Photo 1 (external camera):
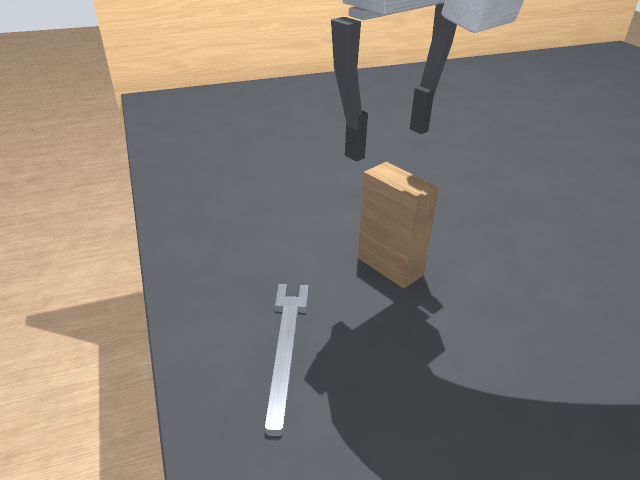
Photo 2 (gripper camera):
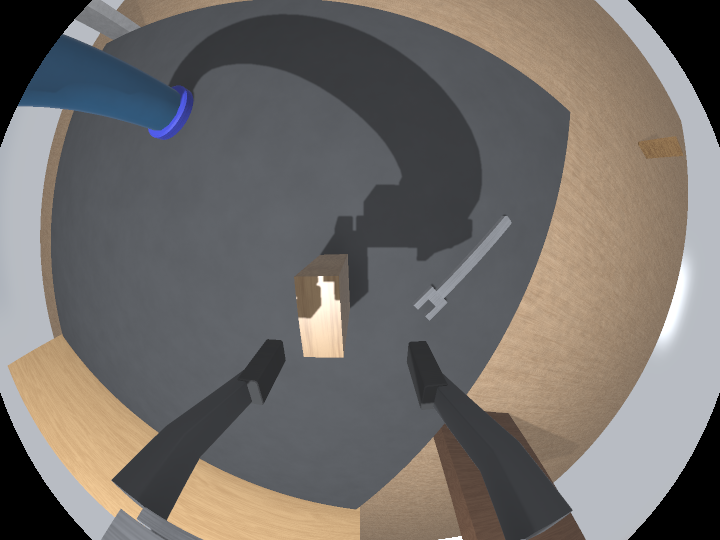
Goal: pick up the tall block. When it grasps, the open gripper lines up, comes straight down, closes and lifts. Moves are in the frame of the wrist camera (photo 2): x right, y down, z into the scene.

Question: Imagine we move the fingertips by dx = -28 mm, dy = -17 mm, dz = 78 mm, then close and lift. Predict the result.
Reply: It's held firmly, and lifts cleanly.
